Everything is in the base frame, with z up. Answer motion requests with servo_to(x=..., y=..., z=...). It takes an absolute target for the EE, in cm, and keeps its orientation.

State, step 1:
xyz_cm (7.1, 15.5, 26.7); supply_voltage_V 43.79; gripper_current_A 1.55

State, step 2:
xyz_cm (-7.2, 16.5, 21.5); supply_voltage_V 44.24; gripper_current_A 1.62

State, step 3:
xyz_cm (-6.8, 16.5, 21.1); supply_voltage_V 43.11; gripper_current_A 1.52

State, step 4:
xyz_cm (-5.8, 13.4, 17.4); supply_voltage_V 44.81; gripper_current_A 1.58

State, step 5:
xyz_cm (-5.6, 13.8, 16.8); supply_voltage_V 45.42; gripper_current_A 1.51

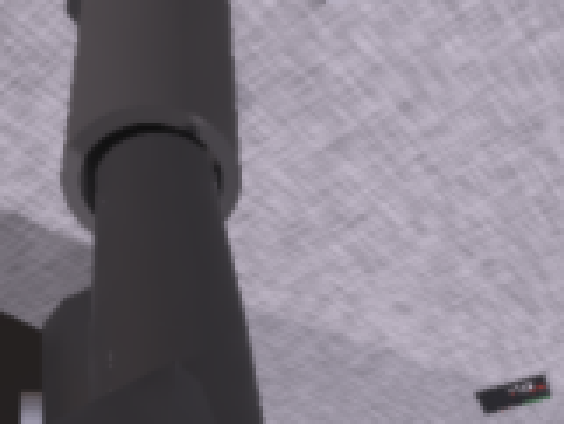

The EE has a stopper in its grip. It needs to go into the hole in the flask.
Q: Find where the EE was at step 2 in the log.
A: (-7.2, 16.5, 21.5)
